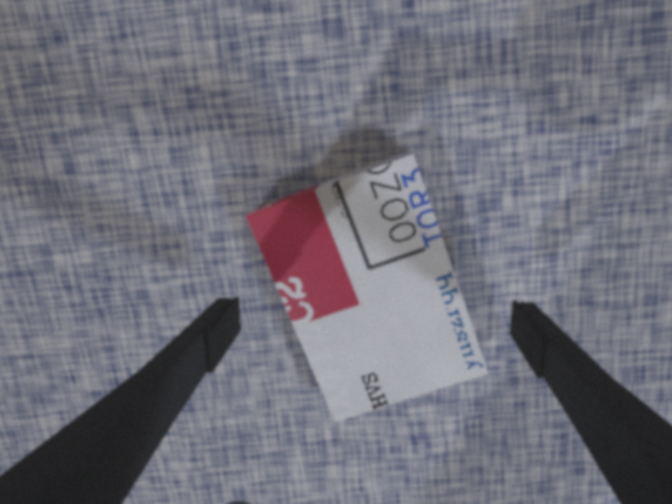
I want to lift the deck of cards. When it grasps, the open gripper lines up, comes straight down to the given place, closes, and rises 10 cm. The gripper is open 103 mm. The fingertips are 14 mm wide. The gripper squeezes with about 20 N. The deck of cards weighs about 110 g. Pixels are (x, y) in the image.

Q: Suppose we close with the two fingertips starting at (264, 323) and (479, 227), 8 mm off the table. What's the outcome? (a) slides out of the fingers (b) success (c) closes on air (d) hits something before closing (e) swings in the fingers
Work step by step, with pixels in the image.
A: Way in: clear.
The fingers overlap it by 12 mm from their tips.
Width at the pads: 70 mm
Once gripped, the pads press on it about 5° from head-on.
Weight: about 110 g
Center of mass: (371, 289), 5 mm horizontally from the middle of where it's gripped
The pads can hold that.
Answer: b
